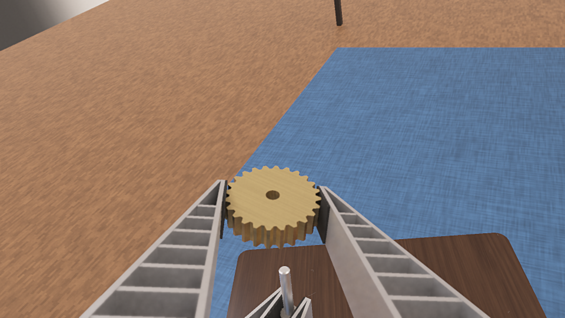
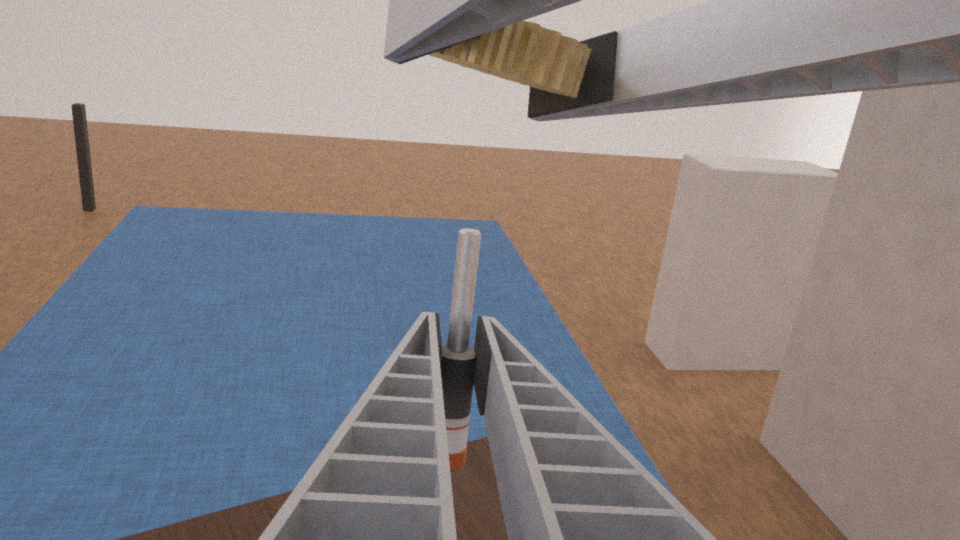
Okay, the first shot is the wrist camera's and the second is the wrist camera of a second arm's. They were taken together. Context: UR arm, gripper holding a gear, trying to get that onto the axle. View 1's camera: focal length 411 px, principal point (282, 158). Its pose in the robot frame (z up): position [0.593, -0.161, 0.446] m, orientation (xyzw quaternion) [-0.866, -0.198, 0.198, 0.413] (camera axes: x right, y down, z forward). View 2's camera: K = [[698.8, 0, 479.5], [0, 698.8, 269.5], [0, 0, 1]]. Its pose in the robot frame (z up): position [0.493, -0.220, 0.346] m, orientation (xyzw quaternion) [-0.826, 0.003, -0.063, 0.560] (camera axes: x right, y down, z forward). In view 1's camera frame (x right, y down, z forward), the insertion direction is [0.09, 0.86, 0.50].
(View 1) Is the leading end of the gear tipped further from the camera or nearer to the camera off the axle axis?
Further

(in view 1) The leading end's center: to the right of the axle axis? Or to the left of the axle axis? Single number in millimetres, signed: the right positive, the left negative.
-2.1

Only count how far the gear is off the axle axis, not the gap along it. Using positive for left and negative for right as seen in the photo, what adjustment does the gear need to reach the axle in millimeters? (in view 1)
-2.1 mm

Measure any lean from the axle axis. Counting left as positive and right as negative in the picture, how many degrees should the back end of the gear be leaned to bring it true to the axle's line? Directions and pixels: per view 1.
7°

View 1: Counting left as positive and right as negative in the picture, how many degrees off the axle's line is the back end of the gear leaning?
-7°

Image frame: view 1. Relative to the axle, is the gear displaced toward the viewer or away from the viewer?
Toward the viewer

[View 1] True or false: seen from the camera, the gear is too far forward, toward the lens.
True
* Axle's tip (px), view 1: (284, 269)
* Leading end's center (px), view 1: (272, 213)
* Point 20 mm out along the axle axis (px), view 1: (279, 235)
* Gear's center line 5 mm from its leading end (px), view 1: (272, 204)
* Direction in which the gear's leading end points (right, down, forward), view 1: [-0.05, 0.80, 0.59]
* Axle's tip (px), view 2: (470, 230)
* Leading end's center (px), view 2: (489, 71)
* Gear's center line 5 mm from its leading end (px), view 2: (496, 47)
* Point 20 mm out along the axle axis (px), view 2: (479, 141)
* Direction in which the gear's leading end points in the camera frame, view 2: [-0.28, 0.93, 0.23]
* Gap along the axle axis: 34.9 mm
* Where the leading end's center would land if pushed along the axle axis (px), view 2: (471, 233)
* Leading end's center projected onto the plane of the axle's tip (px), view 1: (280, 274)
